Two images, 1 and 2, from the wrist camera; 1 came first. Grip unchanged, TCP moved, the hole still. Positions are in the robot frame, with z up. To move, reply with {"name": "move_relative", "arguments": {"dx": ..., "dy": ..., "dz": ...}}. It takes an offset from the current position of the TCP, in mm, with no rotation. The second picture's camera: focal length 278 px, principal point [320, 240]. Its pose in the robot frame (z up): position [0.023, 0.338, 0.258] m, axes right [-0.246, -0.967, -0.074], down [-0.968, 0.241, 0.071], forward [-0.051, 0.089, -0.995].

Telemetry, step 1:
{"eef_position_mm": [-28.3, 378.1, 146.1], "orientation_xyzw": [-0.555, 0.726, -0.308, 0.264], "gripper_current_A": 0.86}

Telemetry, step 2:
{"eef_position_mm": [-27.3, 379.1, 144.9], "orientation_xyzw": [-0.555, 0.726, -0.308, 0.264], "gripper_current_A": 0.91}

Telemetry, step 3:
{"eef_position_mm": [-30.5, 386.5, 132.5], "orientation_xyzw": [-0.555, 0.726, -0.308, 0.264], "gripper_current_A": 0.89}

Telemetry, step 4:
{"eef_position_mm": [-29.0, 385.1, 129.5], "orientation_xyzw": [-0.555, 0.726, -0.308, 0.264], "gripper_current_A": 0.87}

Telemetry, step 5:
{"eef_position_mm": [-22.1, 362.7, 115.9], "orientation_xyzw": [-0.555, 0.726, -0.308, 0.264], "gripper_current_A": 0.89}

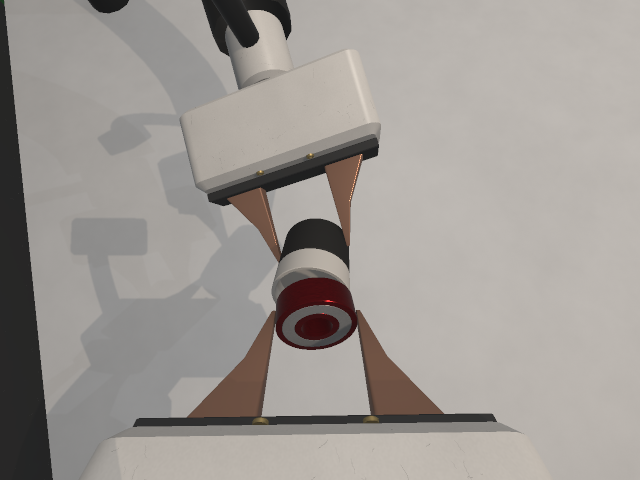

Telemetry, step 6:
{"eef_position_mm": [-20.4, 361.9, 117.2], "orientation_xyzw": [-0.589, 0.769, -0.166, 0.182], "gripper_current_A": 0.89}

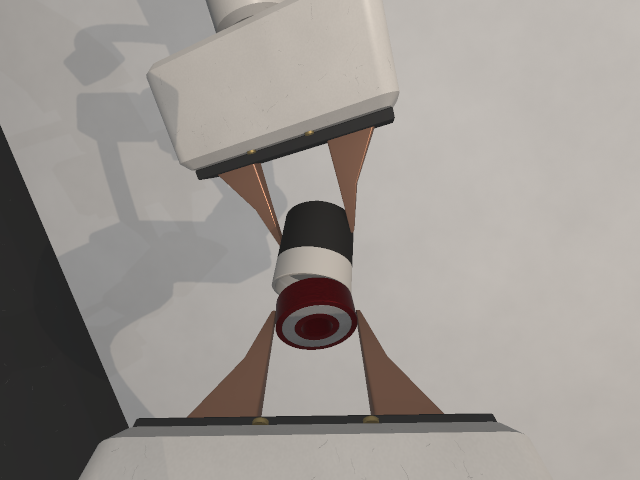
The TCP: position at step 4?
[-29.0, 385.1, 129.5]
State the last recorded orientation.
[-0.589, 0.769, -0.166, 0.182]
